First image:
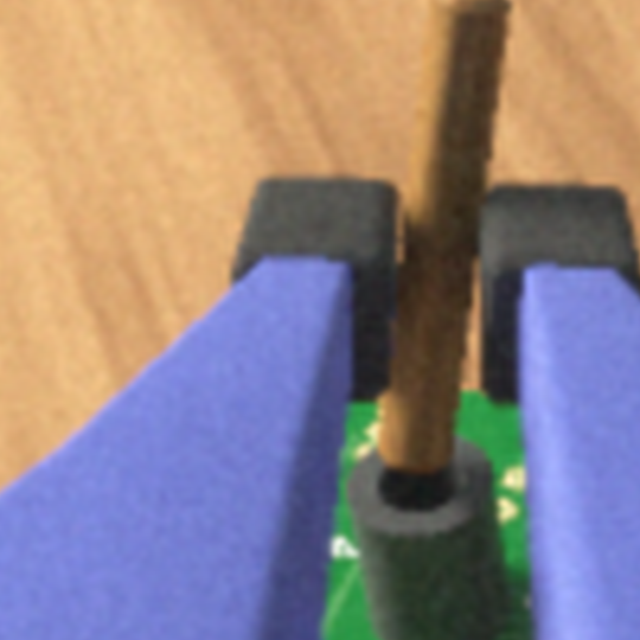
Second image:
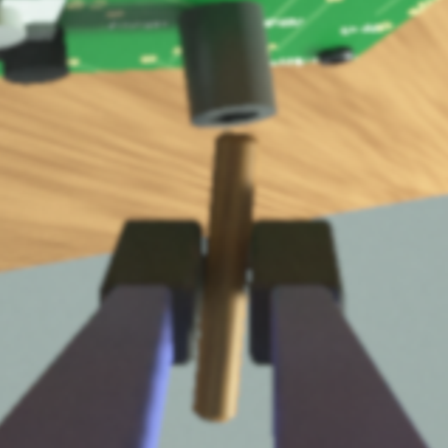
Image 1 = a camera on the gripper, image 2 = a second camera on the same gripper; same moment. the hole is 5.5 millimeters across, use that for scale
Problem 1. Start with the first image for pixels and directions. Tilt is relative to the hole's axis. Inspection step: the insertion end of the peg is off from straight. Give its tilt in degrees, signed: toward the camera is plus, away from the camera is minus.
15°
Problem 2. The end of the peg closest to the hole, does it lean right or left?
It leans left.
